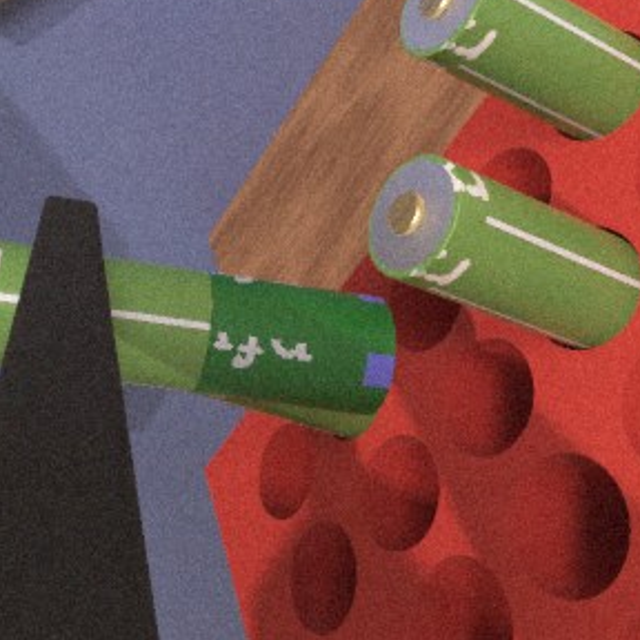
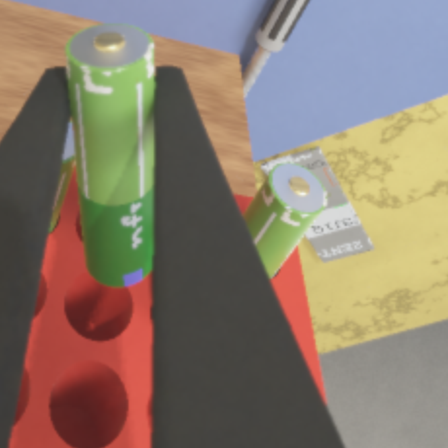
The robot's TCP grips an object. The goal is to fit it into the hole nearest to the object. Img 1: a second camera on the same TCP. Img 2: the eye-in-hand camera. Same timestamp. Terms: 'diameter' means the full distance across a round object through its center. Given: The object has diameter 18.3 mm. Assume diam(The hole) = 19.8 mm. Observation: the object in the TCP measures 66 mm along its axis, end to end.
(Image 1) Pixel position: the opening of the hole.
x=484, y=396
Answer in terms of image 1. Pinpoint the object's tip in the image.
x=373, y=355
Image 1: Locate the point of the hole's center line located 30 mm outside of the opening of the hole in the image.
x=341, y=348
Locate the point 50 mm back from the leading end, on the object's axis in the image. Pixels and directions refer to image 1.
x=57, y=310
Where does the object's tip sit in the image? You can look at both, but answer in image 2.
x=120, y=256
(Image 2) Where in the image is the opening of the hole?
x=99, y=304
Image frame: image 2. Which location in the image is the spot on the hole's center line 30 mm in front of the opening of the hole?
x=126, y=245
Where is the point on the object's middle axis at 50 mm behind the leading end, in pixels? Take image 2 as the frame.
x=112, y=102
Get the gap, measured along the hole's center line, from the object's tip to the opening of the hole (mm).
23 mm
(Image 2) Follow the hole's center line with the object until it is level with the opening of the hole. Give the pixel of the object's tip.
x=99, y=301
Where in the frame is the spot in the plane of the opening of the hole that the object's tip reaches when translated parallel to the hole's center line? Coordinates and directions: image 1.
x=482, y=392
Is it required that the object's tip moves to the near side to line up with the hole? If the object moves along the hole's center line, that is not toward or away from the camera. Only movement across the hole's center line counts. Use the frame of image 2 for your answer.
yes
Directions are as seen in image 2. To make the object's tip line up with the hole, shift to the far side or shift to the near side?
near side
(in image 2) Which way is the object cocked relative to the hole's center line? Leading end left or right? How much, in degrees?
right, 18 degrees
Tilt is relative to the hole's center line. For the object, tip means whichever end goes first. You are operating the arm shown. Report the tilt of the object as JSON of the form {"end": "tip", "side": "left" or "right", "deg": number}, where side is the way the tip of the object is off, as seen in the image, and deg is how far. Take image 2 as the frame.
{"end": "tip", "side": "right", "deg": 18}
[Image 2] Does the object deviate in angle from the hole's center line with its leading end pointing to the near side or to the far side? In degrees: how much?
near side, 2 degrees
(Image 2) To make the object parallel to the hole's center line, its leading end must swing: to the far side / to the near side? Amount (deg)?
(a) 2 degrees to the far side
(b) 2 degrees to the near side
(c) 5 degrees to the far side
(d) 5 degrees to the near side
a
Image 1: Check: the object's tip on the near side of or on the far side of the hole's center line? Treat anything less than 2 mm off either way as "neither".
neither
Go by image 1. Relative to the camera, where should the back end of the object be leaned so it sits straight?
Toward the camera
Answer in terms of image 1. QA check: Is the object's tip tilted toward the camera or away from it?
The tip is tilted 16° toward the camera.
